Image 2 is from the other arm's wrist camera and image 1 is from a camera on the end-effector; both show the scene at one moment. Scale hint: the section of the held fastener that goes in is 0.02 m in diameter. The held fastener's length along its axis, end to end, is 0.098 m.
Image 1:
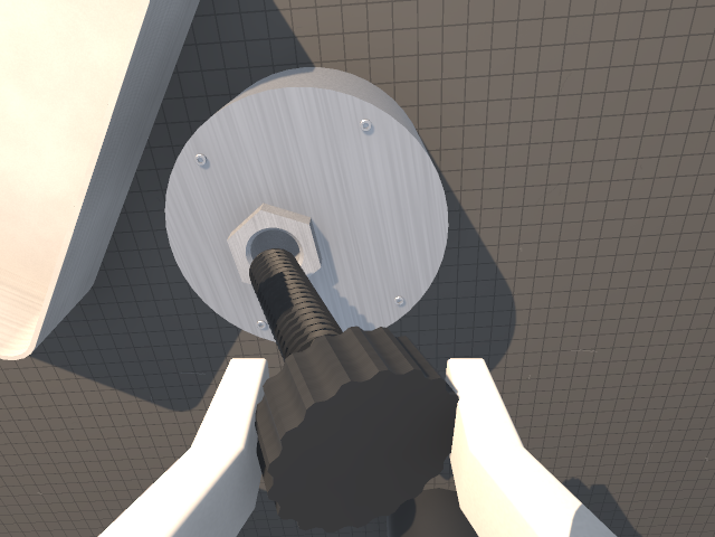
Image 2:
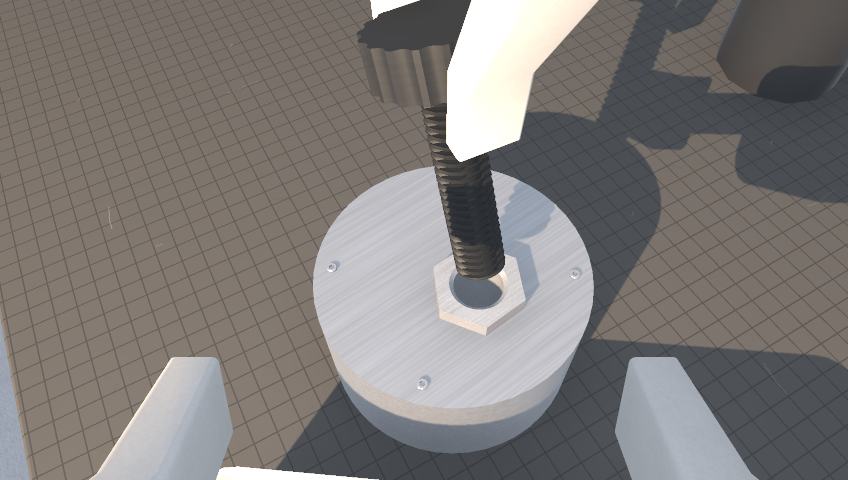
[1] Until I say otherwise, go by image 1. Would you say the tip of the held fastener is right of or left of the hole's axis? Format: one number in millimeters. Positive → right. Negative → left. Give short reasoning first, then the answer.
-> Tip at (273, 270), hole at (274, 254)
Gap along the axis ≈ 12.0 mm
Pushed straight in, it lands at (277, 256)
Its miss has a component of 3.1 px right
Scale that way ≈ 2.44 px/mm
Offset = 3.1 / 2.44 = 1.3 mm
Answer: 1.3
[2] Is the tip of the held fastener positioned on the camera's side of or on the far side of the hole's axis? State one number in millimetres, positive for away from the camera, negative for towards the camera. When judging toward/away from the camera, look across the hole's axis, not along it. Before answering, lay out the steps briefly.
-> Image 1: tip at (273, 270), hole at (274, 254)
Image 2: tip at (480, 265), hole at (478, 283)
Let g be the gap along the axis, d the offset away from image 1's camera, and s the offset to the right in image 1
s ≈ 1.3 mm
In image 1 it looks 6.2 mm out along the axis: 0.48 g + 0.88 d - 0.01 s = 6.2
In image 2 it looks 0.2 mm across the axis (right is positive): 0.97 d - 0.23 s = 0.2
Solving: g = 12.0 mm, d = 0.5 mm
Answer: 0.5
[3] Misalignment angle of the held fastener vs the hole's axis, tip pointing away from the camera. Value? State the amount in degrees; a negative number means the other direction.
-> 9
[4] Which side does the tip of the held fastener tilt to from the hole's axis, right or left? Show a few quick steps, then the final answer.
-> Tip at (273, 270)
50 mm back along its center line: (310, 340)
If it were straight, that would be at (249, 350)
The difference has a component of 55.4 px right
At about 3.28 px/mm, that's 55.4 / 3.28 = 16.9 mm
Its back end leans asin(16.9 / 50) = 20° that way, so its tip points left
Answer: Left
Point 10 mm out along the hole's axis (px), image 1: (271, 265)
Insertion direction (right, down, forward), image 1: [-0.01, -0.48, 0.87]
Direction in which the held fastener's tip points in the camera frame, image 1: [-0.37, -0.43, 0.82]
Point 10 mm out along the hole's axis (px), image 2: (479, 270)
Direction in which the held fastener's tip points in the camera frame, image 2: [0.20, 0.78, 0.59]
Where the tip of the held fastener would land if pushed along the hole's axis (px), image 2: (479, 280)
